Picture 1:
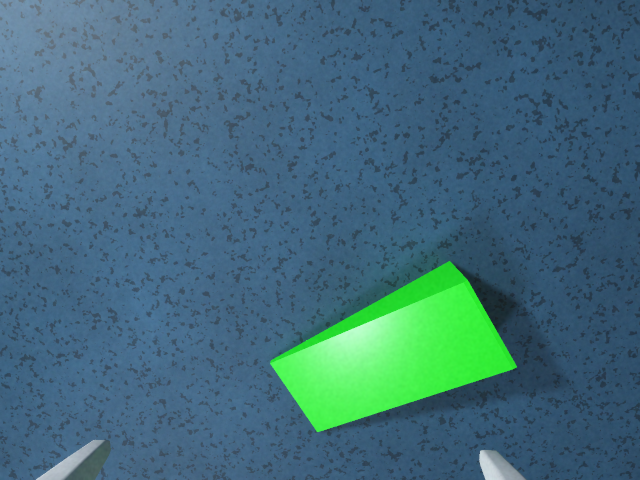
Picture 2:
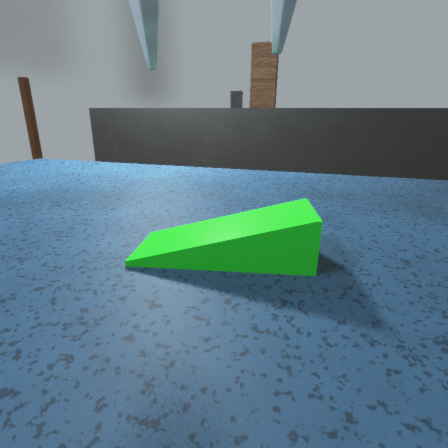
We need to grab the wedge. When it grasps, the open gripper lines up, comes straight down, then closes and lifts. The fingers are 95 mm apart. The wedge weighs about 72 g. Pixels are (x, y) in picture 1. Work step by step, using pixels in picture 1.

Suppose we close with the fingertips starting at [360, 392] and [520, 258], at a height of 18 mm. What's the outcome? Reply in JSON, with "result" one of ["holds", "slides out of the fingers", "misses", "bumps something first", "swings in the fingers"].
Way in: clear.
The fingers overlap it by 12 mm from their tips.
They meet a corner or a slope.
That's too steep for friction to hold.
Answer: {"result": "slides out of the fingers"}
